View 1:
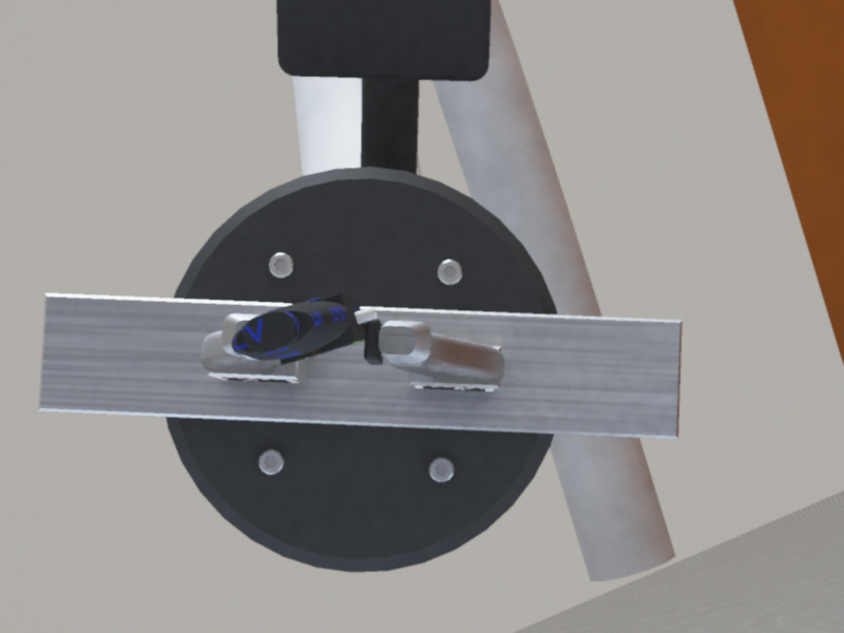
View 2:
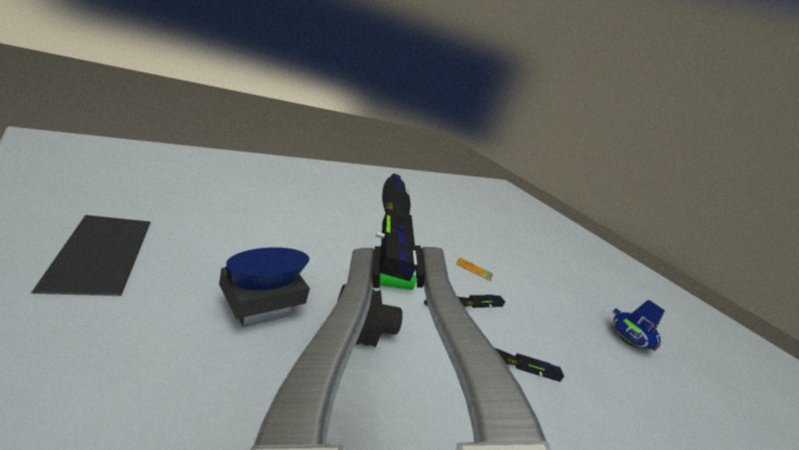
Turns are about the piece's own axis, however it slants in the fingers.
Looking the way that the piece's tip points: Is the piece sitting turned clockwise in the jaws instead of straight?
Yes

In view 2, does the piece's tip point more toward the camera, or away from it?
Away
